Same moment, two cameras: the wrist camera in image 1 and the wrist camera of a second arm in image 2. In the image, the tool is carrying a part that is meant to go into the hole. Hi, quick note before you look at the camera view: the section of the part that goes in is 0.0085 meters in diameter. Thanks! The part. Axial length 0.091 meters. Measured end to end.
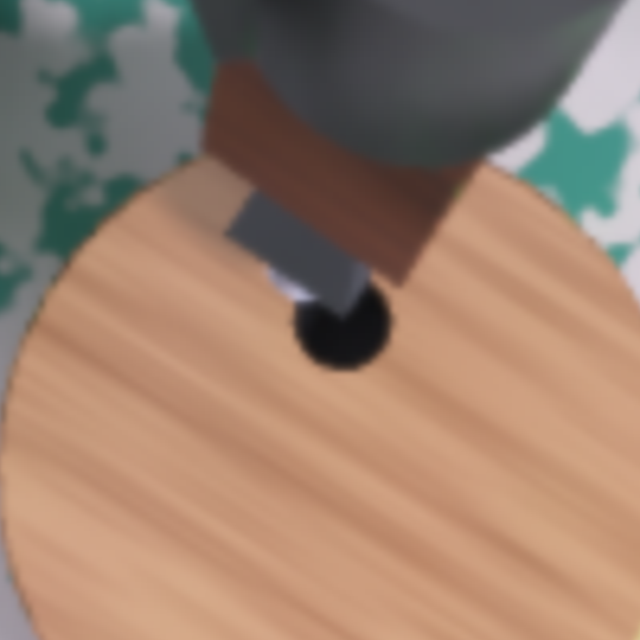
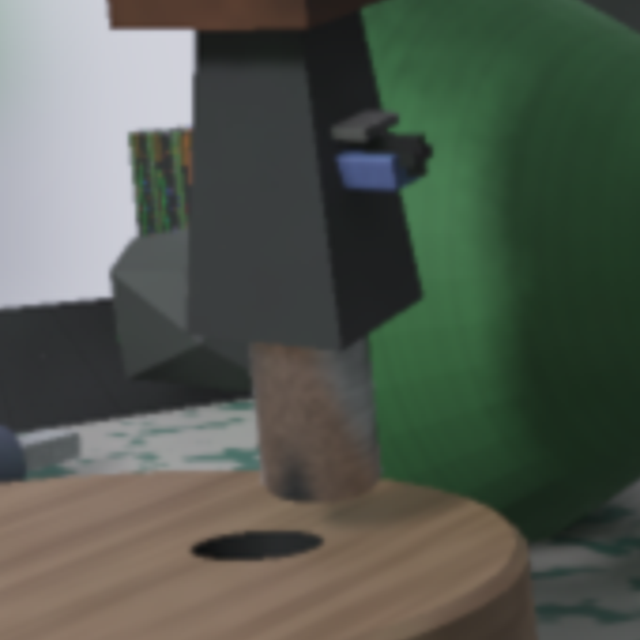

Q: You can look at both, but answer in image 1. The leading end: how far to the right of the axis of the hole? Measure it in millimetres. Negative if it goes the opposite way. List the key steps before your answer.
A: Leading end at [306, 256], hole at [342, 321]
Gap along the axis ≈ 3.5 mm
Pushed straight in, it lands at [310, 266]
Its miss has a component of 32.1 px to the left
Scale that way ≈ 10.75 px/mm
Offset = 32.1 / 10.75 = 3.0 mm
Answer: -3.0

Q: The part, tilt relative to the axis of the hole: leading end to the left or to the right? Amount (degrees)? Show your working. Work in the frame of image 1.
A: Leading end at [306, 256]
50 mm back along its center line: [380, 71]
If it were straight, that would be at [241, 64]
The difference has a component of 137.1 px to the right
At about 14.16 px/mm, that's 137.1 / 14.16 = 9.7 mm
Its upper end leans asin(9.7 / 50) = 11° that way, so its leading end points to the left
Answer: left, 11°

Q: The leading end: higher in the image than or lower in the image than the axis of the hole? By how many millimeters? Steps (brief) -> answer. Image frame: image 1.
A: Leading end at [306, 256], hole at [342, 321]
Gap along the axis ≈ 3.5 mm
Pushed straight in, it lands at [310, 266]
Its miss has a component of 54.2 px toward the top of the picture
Scale that way ≈ 10.81 px/mm
Offset = 54.2 / 10.81 = 5.0 mm
Answer: higher, 5.0 mm
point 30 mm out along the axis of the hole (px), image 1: [314, 230]
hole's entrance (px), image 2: [256, 545]
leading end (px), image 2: [321, 480]
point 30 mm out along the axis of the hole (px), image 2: [214, 116]
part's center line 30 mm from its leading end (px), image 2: [282, 67]
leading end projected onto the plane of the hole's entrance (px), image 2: [326, 530]

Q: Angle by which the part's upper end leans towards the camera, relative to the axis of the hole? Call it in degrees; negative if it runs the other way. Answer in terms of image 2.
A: +11
